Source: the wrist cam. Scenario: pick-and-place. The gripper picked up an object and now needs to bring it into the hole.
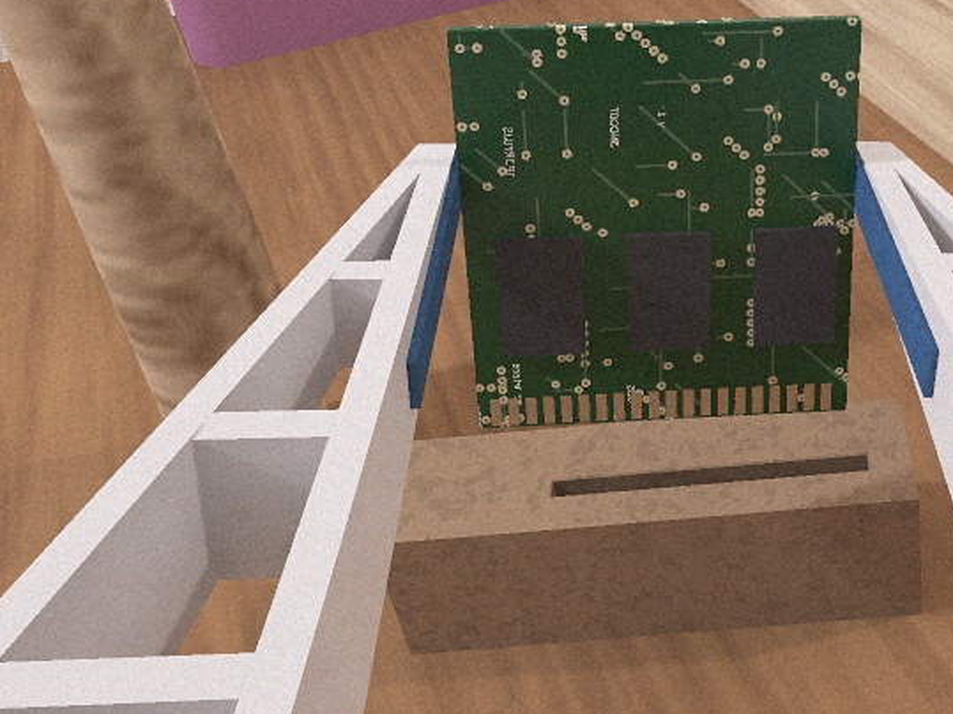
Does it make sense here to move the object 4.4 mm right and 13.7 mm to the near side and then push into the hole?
No. That move goes the wrong way. Tilt the object's back end 7° left and 10° to the near side, pivoting on its bottom. Roll it 4° clockwise, as seen from its back end. Shift the object 4.4 mm right and 13.7 mm to the far side. Then guide it straight in.

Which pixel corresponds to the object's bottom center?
[664, 416]

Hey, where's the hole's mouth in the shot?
[709, 474]

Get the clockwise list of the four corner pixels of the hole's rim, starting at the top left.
[552, 480], [866, 453], [869, 469], [550, 496]

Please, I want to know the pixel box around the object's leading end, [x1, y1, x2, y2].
[482, 403, 844, 429]

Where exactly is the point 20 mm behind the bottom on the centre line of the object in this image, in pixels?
[661, 263]

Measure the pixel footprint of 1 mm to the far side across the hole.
5.6

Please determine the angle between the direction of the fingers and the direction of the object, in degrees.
95°

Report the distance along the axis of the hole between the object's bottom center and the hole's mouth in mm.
25.7 mm

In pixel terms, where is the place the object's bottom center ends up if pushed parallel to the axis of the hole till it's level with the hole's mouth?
[689, 561]

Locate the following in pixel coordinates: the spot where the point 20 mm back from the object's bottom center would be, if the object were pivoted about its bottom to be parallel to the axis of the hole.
[641, 283]
